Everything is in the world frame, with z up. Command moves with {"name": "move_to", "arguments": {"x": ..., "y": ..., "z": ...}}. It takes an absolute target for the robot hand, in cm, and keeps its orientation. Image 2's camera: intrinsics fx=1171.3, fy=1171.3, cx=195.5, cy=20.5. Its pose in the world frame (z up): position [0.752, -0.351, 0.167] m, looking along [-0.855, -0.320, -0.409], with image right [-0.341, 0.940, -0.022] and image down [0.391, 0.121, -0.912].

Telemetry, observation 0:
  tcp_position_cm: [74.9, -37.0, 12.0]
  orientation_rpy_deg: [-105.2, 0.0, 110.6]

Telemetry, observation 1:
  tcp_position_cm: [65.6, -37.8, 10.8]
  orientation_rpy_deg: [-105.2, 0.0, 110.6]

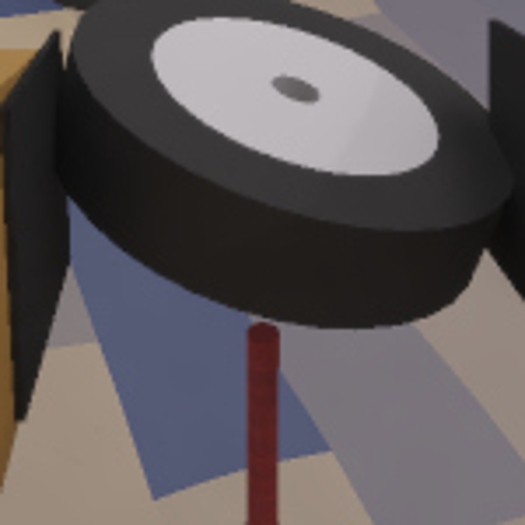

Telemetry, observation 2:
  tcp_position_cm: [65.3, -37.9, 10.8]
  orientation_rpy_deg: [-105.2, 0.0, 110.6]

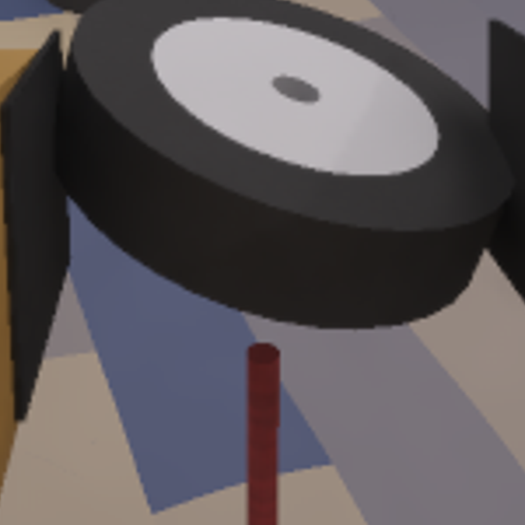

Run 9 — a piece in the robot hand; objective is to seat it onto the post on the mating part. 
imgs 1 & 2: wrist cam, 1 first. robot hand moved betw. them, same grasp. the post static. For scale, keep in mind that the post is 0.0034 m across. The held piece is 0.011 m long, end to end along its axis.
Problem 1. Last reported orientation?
[-105.2, 0.0, 110.6]

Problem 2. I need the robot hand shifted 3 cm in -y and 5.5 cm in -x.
{"name": "move_to", "arguments": {"x": 59.8, "y": -40.9, "z": 10.8}}

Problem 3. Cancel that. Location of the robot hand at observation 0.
[74.9, -37.0, 12.0]
